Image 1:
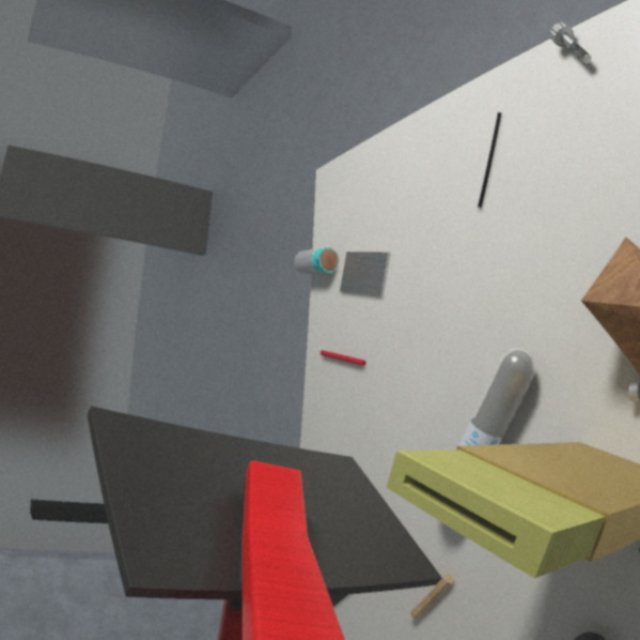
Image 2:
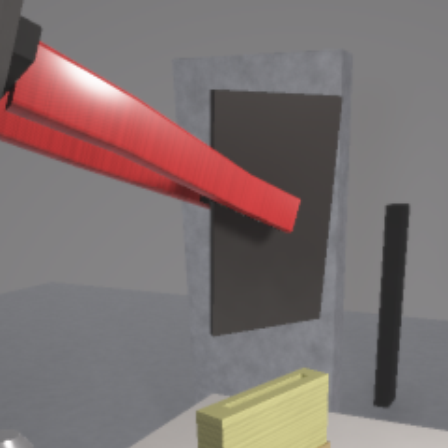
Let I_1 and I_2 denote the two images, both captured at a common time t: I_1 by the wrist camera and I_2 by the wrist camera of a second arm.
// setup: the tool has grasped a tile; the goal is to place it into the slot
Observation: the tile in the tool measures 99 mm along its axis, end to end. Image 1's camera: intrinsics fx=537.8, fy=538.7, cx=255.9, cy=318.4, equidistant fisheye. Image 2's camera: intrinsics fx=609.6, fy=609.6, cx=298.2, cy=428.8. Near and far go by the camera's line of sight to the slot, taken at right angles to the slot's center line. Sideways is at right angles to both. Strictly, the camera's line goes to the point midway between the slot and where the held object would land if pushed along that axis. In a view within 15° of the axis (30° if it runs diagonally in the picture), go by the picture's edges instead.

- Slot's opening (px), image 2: (268, 389)
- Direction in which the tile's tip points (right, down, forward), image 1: [0.81, 0.27, 0.51]
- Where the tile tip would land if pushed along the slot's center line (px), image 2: (268, 389)
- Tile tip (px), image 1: (391, 516)
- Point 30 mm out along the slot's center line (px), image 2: (267, 330)
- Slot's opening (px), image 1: (454, 508)
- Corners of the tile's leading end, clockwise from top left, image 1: (352, 456), (443, 577), (436, 585), (347, 463)
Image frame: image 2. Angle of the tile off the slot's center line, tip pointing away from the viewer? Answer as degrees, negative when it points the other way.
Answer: 8
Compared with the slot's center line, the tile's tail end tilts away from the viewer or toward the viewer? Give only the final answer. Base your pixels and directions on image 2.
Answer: Toward
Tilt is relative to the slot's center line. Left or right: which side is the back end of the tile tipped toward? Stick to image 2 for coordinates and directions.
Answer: Right
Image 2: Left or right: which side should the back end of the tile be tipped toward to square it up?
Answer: Left
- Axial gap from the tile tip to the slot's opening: 32.3 mm
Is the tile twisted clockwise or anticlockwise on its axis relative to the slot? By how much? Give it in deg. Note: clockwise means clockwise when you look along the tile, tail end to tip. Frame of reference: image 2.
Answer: 19 degrees clockwise
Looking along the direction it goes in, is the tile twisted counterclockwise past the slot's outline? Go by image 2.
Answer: No.
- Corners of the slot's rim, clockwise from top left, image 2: (223, 405), (301, 373), (308, 375), (230, 407)
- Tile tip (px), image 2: (267, 326)
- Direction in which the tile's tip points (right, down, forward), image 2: [-0.08, 0.85, 0.53]
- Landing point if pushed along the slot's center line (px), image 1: (454, 509)
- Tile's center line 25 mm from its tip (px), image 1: (337, 513)
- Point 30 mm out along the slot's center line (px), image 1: (396, 515)
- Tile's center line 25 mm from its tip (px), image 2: (270, 275)
